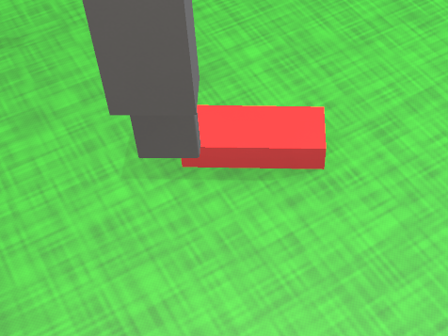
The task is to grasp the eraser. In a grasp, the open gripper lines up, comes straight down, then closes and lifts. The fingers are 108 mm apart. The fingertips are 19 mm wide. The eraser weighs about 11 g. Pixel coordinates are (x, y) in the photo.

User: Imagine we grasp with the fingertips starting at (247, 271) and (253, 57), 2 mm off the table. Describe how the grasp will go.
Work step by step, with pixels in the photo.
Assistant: Way in: clear.
The fingers overlap it by 10 mm from their tips.
Width at the pads: 21 mm
Once gripped, the pads press on it head-on.
Weight: about 11 g
Center of mass: (253, 136), 1 mm horizontally from the middle of where it's gripped
The pads can hold that.
Answer: It's held firmly, and lifts cleanly.
